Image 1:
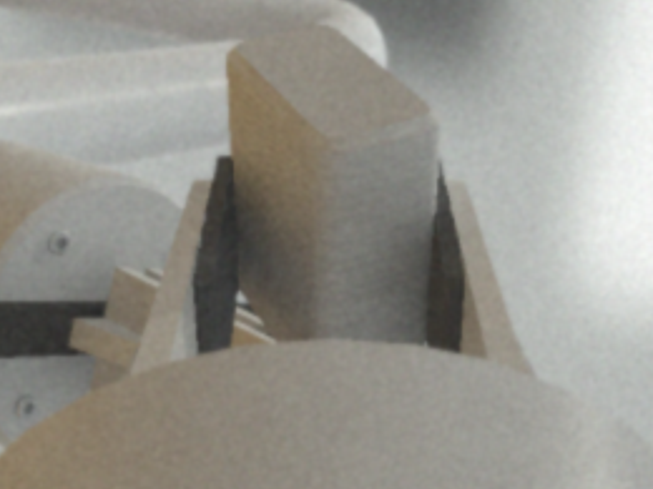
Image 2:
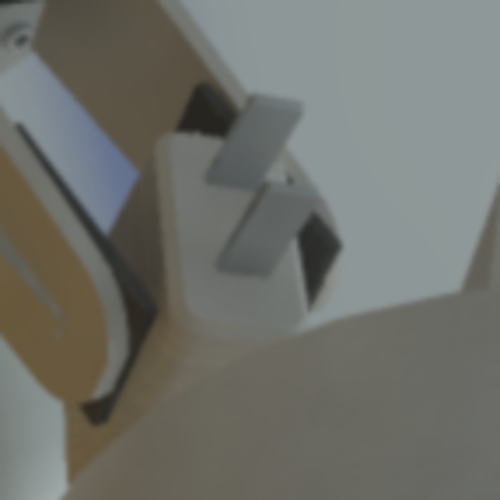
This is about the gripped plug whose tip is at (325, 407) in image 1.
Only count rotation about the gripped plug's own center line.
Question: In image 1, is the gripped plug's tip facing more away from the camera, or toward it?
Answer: away
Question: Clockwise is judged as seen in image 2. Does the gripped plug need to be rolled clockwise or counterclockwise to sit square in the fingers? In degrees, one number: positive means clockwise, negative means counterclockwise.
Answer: -27
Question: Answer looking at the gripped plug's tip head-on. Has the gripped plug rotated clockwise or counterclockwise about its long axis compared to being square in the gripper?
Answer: clockwise
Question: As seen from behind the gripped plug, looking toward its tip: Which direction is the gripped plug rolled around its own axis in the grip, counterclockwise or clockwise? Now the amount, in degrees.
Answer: 27° counterclockwise
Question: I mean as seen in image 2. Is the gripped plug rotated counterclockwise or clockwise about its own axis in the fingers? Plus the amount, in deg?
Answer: 27° clockwise
